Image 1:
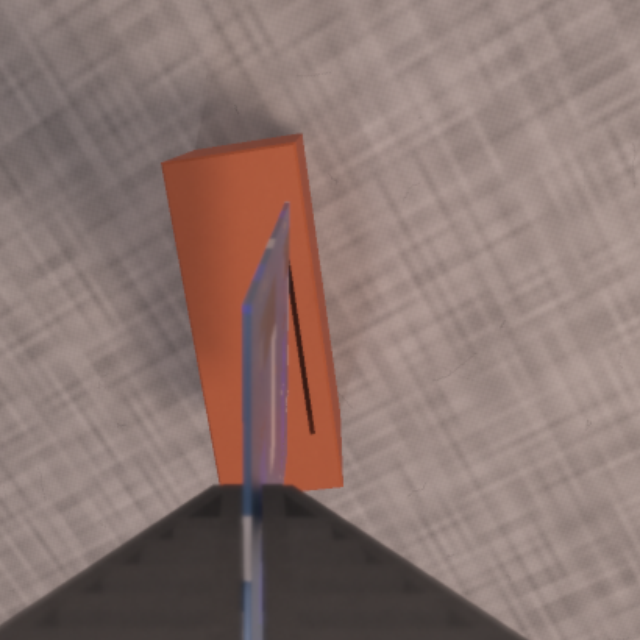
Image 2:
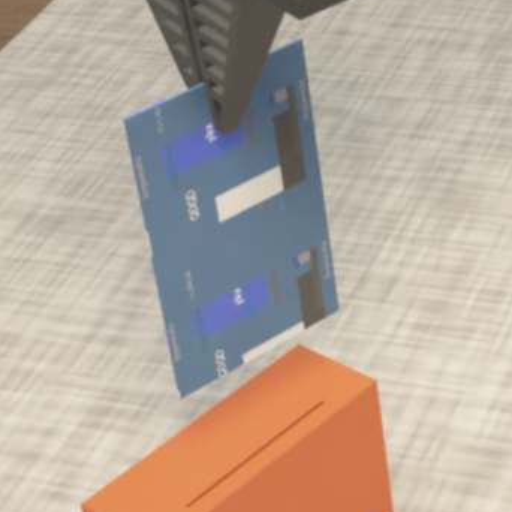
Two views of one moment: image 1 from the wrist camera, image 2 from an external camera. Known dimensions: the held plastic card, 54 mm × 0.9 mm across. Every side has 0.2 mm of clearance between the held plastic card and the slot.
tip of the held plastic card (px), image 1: x=286, y=333
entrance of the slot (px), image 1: x=297, y=330
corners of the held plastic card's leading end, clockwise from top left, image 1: x=285, y=208, x=289, y=208, x=287, y=449, x=282, y=449
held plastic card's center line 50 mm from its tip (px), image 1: x=269, y=425
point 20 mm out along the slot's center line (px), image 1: x=294, y=354
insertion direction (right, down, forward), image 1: [0.09, -0.28, 0.96]
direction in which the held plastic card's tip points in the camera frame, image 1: [0.09, -0.28, 0.96]
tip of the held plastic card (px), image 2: x=261, y=353
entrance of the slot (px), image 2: x=257, y=452
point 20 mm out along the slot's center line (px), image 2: x=247, y=396
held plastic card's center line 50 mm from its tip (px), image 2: x=235, y=199
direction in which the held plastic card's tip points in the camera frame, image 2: [0.07, 0.84, 0.54]
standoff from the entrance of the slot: 30 mm
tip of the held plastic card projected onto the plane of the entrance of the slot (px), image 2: x=275, y=437
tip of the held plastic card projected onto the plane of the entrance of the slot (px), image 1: x=292, y=300
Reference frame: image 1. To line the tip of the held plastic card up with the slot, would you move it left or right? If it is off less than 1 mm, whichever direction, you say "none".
right
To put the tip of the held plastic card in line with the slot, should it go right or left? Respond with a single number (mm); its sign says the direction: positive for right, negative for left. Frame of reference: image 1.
1
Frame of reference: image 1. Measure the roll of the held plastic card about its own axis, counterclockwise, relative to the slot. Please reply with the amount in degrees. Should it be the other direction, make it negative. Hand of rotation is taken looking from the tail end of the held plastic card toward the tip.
-8.9
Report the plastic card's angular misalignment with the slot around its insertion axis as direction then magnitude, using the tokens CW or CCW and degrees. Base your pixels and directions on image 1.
CW 8.9
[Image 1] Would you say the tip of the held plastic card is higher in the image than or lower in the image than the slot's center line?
higher
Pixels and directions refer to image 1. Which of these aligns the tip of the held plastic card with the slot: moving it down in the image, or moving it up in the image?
down
